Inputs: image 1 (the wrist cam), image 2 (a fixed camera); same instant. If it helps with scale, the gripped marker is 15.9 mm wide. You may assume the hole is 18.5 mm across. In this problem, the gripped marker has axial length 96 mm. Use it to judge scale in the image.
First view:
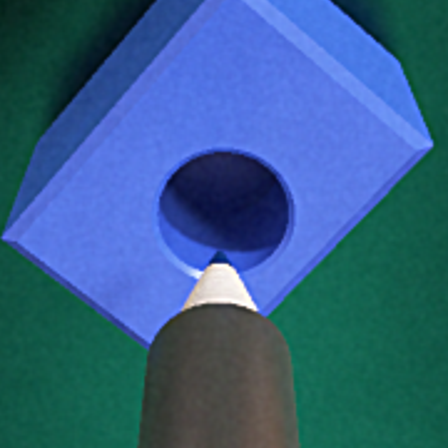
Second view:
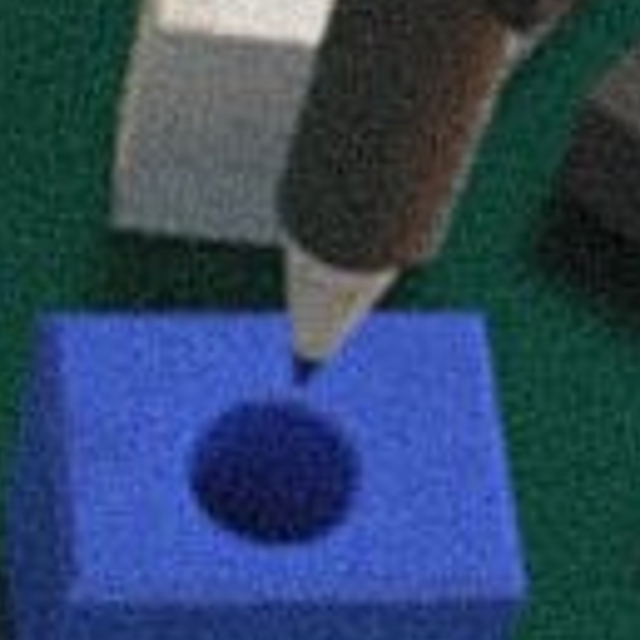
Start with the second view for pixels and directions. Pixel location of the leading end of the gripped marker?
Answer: (300, 381)
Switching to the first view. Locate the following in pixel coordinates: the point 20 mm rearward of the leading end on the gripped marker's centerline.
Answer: (219, 323)
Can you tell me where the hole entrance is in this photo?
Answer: (223, 216)
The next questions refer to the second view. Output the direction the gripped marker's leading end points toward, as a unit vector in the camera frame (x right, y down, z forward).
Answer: [-0.02, 0.45, 0.89]
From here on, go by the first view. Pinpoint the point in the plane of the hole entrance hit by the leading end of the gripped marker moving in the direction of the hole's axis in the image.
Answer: (219, 211)
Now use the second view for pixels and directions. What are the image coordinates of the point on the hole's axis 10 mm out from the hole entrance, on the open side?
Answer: (287, 420)
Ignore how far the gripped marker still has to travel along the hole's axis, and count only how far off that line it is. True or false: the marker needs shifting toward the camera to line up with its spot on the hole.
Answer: True
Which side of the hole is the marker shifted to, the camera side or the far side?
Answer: The far side, 1.0 mm.
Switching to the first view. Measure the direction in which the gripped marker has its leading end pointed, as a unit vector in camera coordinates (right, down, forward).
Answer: [0.03, -0.43, 0.90]
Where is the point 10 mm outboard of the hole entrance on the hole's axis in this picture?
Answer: (223, 244)
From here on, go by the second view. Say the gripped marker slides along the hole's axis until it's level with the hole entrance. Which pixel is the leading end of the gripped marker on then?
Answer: (273, 462)
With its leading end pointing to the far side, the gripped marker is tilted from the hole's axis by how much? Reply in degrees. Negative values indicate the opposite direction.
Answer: 0
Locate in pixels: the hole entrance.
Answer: (271, 469)
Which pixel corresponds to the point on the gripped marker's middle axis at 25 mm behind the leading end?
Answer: (345, 243)
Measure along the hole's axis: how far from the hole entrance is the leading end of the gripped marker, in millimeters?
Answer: 16.3 mm
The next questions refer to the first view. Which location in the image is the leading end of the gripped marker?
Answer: (219, 256)
